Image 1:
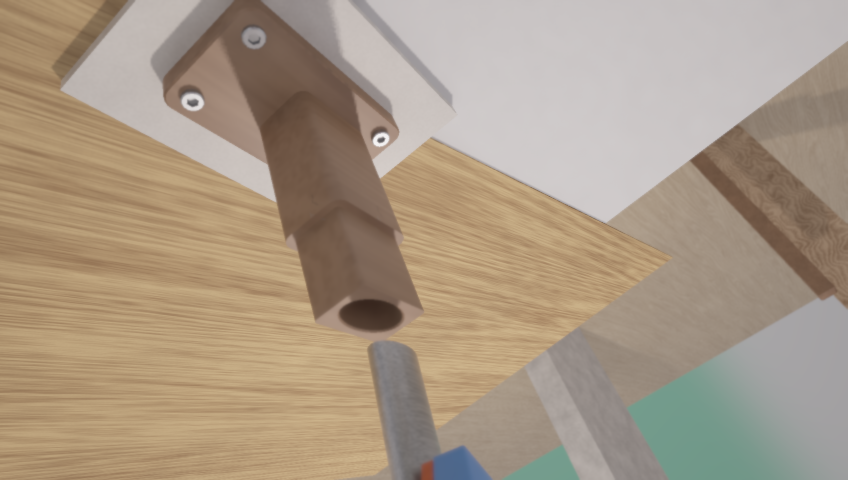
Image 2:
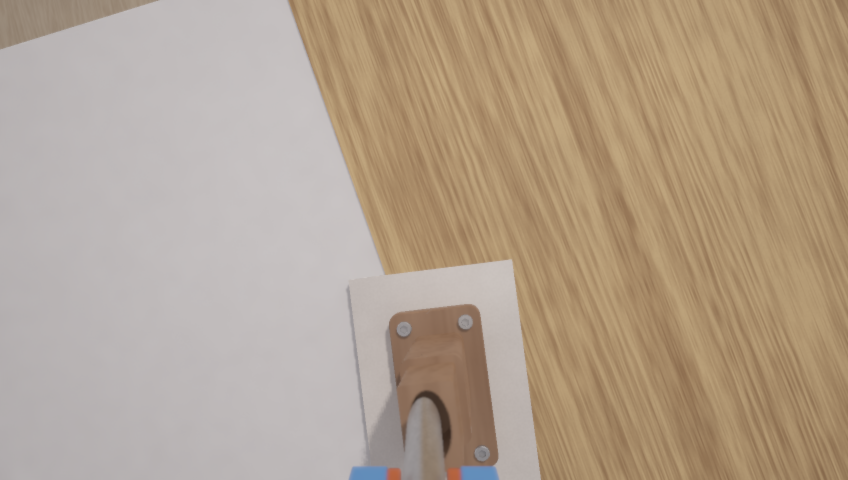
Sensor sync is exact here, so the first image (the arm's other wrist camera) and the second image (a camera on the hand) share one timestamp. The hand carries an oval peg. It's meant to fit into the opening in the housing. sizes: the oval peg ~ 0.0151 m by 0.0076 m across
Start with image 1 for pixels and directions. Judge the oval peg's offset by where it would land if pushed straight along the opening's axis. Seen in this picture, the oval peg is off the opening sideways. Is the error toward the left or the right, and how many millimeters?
Toward the right, 1.5 mm
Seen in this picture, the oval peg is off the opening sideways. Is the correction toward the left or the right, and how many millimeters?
Toward the left, 1.5 mm
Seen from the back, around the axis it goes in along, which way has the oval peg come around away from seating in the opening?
Clockwise
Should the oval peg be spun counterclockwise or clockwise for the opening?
Counterclockwise
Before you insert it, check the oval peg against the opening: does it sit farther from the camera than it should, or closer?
Farther
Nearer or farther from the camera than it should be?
farther
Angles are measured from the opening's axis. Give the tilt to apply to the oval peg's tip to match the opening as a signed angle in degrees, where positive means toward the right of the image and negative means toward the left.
-5.5°
